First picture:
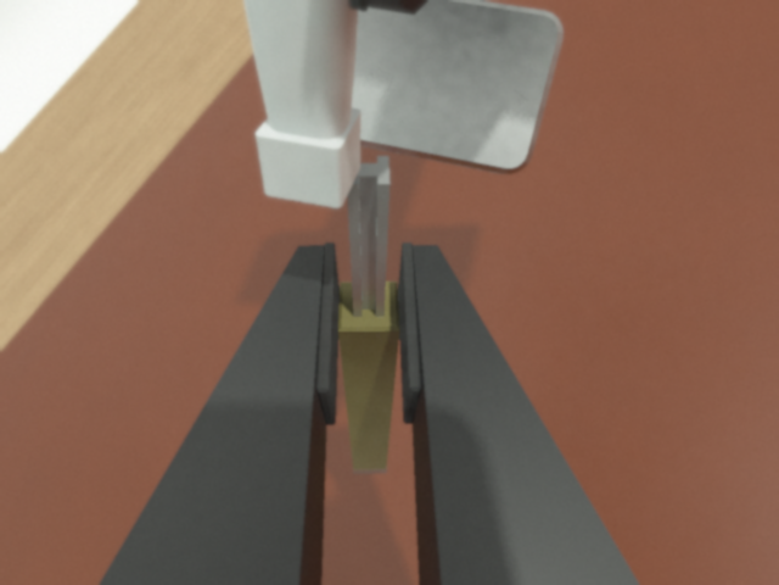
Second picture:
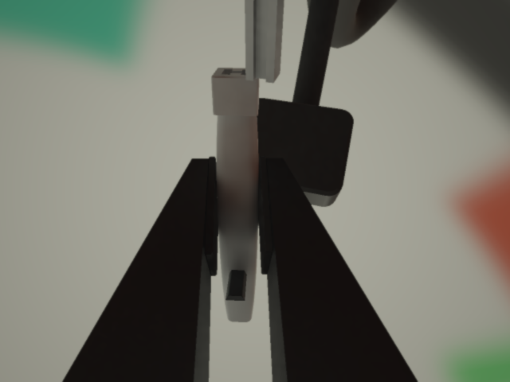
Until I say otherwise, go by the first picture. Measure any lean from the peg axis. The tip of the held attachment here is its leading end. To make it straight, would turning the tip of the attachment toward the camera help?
No
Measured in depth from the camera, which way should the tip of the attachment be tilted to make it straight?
Away from the camera
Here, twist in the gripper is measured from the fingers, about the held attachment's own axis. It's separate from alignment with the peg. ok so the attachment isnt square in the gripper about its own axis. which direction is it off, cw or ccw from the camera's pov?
ccw
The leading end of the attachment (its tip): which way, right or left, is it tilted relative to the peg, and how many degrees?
Left, 2°
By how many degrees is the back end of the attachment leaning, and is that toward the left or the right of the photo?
2°, toward the right.
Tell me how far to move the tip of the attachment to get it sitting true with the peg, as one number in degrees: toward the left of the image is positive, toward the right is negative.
-2°
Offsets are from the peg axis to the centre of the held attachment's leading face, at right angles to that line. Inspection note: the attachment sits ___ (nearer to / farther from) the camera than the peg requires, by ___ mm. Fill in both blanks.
Nearer to, 2.8 mm
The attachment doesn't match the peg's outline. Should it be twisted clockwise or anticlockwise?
anticlockwise
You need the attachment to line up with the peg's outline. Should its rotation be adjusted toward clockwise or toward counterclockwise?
It should be adjusted toward counterclockwise.
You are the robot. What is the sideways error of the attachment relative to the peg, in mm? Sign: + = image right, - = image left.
-7.1 mm
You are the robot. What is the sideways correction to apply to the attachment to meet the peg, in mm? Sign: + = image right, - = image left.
+7.1 mm
